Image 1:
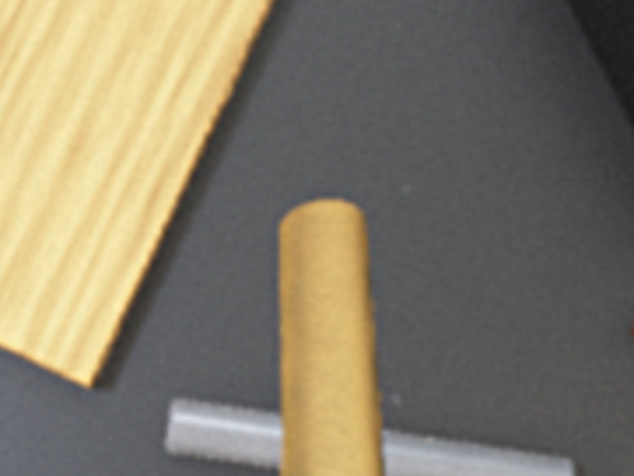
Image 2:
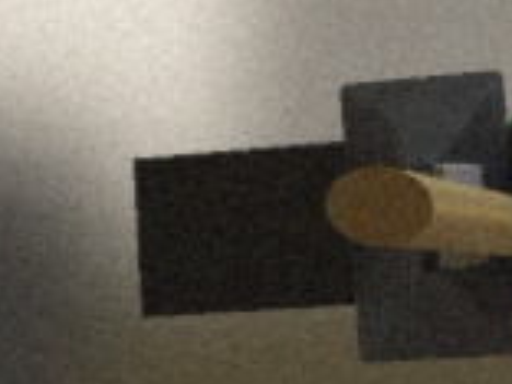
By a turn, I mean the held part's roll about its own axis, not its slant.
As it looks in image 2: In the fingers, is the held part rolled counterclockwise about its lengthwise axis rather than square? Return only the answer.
no

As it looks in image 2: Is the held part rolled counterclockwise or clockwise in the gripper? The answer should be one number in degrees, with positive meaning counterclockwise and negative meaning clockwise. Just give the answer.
-8
